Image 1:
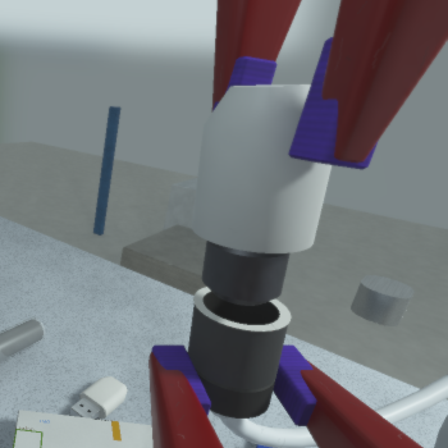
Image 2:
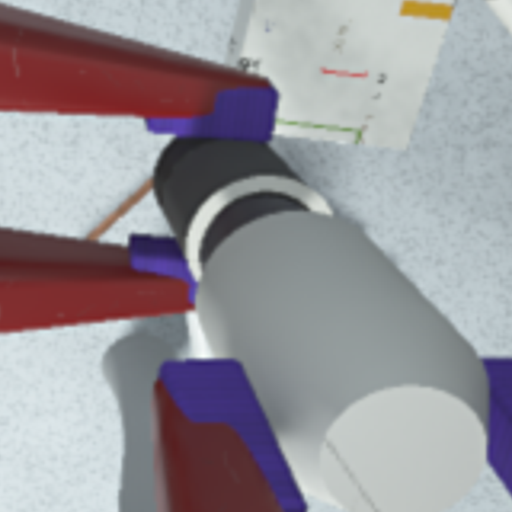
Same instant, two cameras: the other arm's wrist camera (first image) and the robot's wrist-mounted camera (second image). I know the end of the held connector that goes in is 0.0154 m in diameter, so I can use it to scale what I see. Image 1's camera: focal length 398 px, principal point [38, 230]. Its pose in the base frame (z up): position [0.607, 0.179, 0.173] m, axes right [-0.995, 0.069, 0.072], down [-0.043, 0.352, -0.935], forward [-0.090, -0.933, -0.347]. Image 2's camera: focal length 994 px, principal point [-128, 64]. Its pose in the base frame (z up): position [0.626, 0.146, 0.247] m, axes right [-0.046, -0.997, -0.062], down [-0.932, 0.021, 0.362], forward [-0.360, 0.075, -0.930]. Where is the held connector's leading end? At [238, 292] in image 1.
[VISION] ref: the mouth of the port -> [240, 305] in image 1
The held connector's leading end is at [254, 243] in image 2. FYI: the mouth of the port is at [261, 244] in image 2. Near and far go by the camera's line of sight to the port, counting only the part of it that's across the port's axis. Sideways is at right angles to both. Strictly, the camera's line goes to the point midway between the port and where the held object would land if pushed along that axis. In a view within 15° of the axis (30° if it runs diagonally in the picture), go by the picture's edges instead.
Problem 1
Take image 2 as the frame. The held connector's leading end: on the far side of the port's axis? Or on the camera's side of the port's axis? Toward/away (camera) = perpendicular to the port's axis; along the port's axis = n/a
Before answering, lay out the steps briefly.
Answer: Image 2: tip at [254, 243], port at [261, 244]
Image 1: tip at [238, 292], port at [240, 305]
Let g be the gap along the axis, d the offset away from image 2's camera, and s the offset to the right in image 2
s ≈ -0.7 mm
In image 2 it looks -0.5 mm out along the axis: 0.52 g + 0.86 d = -0.5
In image 1 it looks 2.7 mm out along the axis: 0.88 g + 0.44 d + 0.18 s = 2.7
Solving: g = 5.0 mm, d = -3.6 mm
Answer: camera's side

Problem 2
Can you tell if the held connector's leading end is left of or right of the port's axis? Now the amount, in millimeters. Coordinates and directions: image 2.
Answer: left, 0.7 mm

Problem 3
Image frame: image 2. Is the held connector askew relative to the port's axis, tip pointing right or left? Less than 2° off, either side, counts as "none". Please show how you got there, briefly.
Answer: Tip at [254, 243]
30 mm back along its center line: [348, 378]
If it were straight, that would be at [348, 378]
The difference has a component of 0.0 px right
At about 10.27 px/mm, that's 0.0 / 10.27 = 0.0 mm
Its tail end leans asin(0.0 / 30) = 0° that way
Answer: none

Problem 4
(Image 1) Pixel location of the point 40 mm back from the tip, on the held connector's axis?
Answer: [272, 97]

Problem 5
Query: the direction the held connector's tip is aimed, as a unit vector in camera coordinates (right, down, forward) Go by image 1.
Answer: [0.02, 0.94, 0.35]

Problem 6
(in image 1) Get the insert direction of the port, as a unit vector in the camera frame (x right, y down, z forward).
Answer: [0.02, 0.94, 0.35]

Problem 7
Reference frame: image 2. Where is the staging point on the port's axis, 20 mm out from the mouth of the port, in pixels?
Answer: [317, 322]

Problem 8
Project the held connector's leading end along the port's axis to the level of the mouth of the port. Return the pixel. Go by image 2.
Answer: [242, 227]

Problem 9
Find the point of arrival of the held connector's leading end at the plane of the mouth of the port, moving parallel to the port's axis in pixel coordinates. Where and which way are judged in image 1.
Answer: [235, 312]
